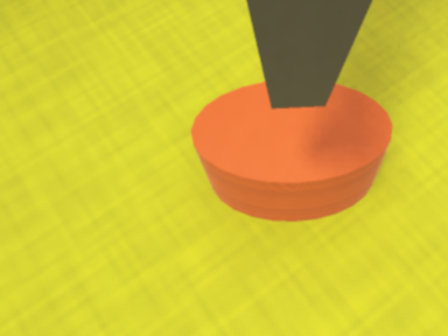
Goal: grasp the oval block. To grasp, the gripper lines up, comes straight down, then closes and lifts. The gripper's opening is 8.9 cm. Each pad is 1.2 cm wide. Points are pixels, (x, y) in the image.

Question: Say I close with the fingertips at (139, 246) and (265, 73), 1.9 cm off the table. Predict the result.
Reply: A finger catches its edge, and pushes it aside.
